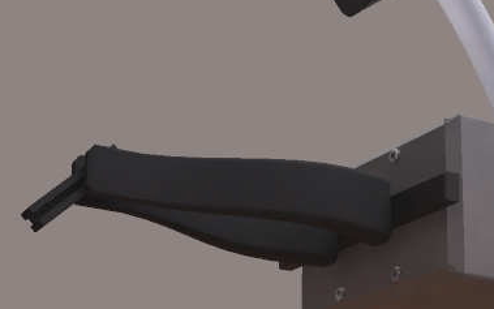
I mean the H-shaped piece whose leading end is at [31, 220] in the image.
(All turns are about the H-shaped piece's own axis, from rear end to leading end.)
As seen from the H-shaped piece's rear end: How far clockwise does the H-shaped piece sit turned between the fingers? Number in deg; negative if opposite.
4.6
